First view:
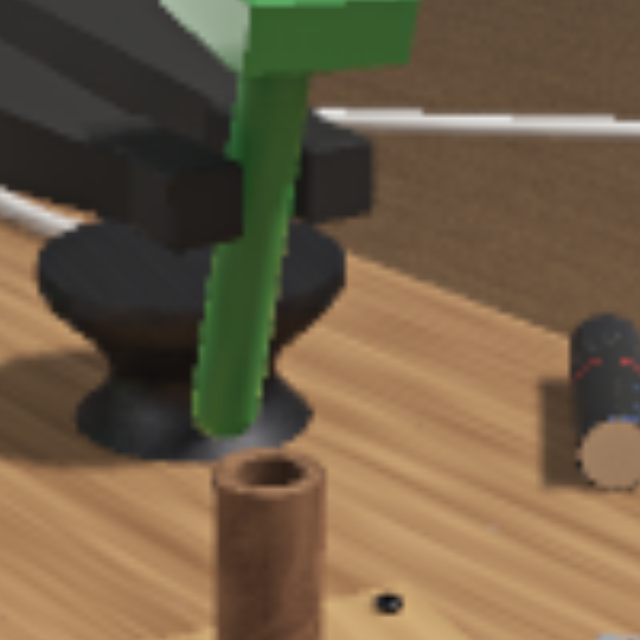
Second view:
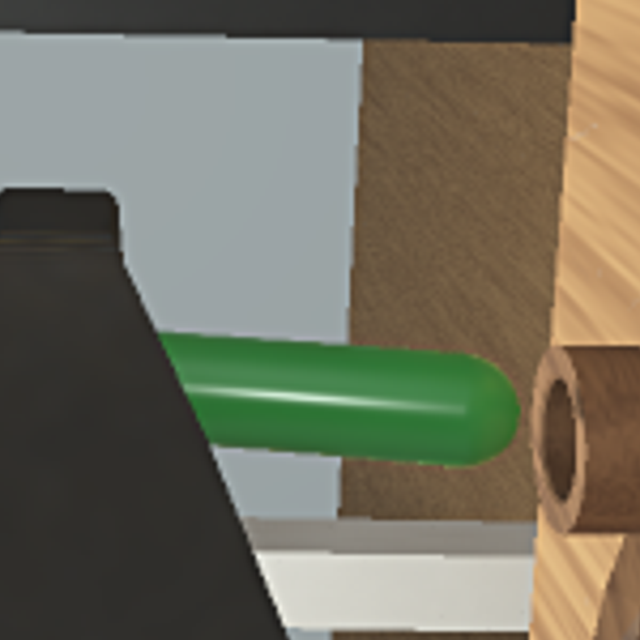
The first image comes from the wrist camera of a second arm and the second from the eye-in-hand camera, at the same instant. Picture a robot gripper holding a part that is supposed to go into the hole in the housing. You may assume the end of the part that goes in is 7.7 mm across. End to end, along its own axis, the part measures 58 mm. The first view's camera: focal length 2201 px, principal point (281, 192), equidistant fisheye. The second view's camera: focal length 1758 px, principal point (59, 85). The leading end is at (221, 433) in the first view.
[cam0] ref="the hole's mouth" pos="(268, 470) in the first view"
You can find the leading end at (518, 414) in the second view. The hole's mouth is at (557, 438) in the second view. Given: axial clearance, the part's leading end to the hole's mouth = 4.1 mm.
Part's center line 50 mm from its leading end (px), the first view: (281, 34)
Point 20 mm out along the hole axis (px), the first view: (268, 308)
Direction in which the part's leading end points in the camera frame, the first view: [-0.14, 0.89, 0.44]
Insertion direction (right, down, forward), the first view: [0.00, 0.95, 0.30]
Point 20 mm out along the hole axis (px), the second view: (272, 433)
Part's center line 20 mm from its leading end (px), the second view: (221, 390)
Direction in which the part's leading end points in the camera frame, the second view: [0.98, 0.04, -0.20]
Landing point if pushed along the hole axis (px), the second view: (579, 415)
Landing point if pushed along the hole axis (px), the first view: (221, 466)
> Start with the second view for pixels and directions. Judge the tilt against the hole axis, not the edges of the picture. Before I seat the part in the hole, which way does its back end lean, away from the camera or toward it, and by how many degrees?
Away from the camera, by 11 degrees.
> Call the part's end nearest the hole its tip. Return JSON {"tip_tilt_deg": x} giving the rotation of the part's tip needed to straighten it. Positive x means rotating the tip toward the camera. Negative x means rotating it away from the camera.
{"tip_tilt_deg": -11}
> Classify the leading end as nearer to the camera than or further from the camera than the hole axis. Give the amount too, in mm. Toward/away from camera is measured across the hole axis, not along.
Nearer, 5.4 mm
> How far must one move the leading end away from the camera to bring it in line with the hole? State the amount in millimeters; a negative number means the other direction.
+5.4
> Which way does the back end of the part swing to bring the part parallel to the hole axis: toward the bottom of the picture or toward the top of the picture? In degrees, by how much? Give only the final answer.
Down, 4°
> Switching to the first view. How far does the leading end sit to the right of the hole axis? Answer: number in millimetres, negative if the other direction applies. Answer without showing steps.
-5.5
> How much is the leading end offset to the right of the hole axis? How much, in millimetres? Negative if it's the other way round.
-5.5
